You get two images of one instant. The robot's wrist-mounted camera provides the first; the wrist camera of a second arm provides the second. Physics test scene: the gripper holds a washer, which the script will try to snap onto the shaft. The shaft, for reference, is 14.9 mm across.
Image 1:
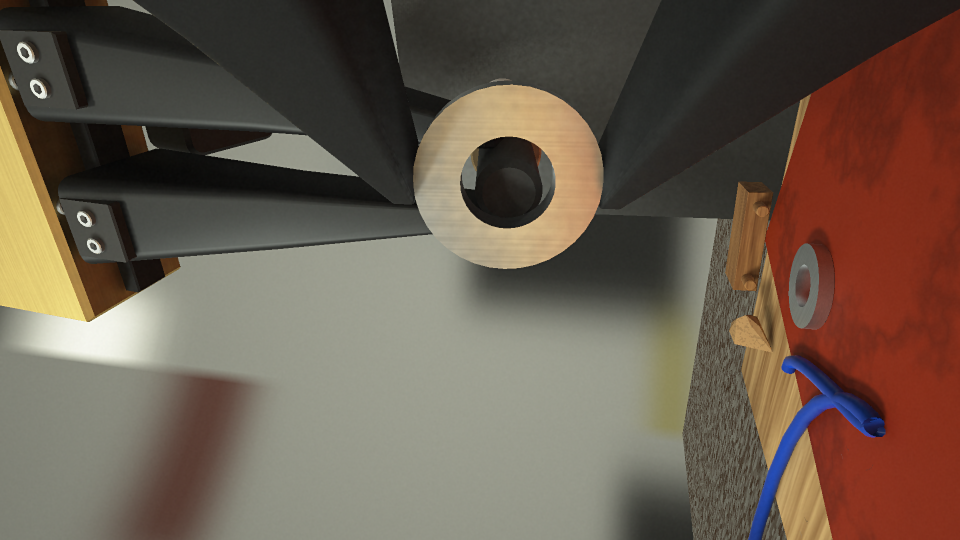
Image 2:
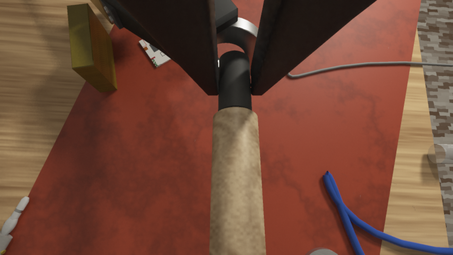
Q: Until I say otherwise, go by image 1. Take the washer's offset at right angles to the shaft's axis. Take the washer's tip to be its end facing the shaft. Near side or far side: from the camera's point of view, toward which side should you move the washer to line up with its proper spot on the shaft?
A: Far side

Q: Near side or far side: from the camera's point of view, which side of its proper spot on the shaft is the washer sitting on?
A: Near side

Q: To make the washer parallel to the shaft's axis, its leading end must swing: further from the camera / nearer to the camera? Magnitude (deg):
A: 0 degrees
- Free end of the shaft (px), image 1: (508, 193)
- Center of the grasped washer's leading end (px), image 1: (507, 175)
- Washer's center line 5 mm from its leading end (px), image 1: (507, 182)
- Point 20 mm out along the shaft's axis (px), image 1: (511, 229)
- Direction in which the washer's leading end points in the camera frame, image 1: [0.02, -0.46, 0.89]
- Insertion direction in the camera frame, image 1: [0.02, -0.46, 0.89]
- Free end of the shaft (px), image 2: (234, 58)
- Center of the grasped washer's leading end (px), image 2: (225, 57)
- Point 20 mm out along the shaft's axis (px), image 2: (233, 28)
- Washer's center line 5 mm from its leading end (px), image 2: (225, 49)
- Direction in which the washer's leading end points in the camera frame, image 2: [0.00, 0.90, -0.43]
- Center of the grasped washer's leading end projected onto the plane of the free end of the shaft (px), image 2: (225, 57)
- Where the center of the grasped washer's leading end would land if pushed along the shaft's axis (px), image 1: (507, 175)

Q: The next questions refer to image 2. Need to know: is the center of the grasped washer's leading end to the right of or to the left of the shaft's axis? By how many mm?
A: Left, 4.1 mm

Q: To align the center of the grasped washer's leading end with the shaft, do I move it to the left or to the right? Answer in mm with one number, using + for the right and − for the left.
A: 4.1
